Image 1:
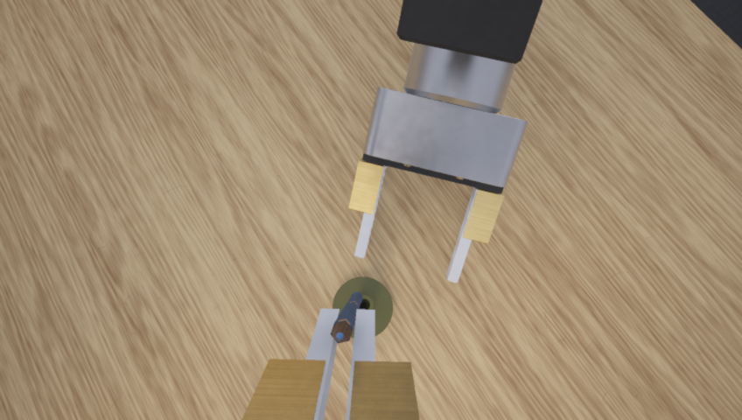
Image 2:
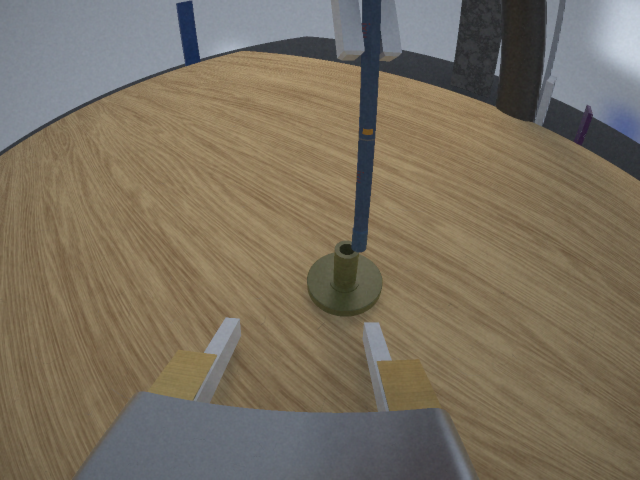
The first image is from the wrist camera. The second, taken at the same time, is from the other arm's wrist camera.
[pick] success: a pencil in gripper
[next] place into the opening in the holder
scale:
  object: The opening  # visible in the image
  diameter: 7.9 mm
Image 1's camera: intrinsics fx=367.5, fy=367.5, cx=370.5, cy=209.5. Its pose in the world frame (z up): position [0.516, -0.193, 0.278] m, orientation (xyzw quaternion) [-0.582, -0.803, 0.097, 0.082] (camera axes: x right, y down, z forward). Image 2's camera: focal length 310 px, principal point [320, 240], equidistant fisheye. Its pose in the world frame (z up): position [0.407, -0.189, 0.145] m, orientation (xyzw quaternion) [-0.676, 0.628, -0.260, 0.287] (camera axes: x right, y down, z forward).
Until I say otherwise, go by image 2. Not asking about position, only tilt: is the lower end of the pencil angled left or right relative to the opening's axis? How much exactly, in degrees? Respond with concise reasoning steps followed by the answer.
Lower end at [358, 249]
50 mm back along its center line: [365, 152]
If it were straight, that would be at [368, 158]
The difference has a component of 2.5 px left
At about 2.55 px/mm, that's 2.5 / 2.55 = 1.0 mm
Its back end leans asin(1.0 / 50) = 1° that way, so its lower end points right
=> right, 1°

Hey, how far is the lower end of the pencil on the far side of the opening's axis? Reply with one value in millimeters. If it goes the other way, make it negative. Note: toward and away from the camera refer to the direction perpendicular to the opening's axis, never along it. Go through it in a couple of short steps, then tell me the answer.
Lower end at [358, 249], opening at [347, 249]
Gap along the axis ≈ 3.7 mm
Pushed straight in, it lands at [358, 254]
Its miss has a component of 3.9 px closer to the camera
Scale that way ≈ 1.45 px/mm
Offset = 3.9 / 1.45 = 2.7 mm
=> -2.7

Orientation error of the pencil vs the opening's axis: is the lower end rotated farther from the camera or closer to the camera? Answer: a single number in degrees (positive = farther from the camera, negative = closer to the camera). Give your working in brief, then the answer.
If it were straight, the pencil would be seen about 44° from end-on
It's seen about 50° from end-on
Its back end leans 50 - 44 = 6° farther from the camera, so its lower end points closer to the camera
=> -6
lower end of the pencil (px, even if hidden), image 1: [357, 297]
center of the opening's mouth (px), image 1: [363, 304]
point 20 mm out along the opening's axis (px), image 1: [363, 304]
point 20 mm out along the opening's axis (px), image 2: [349, 219]
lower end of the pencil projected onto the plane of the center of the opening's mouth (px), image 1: [357, 297]

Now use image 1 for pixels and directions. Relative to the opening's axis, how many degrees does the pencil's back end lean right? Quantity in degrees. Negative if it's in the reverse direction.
-1

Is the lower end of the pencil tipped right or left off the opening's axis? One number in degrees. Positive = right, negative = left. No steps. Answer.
1
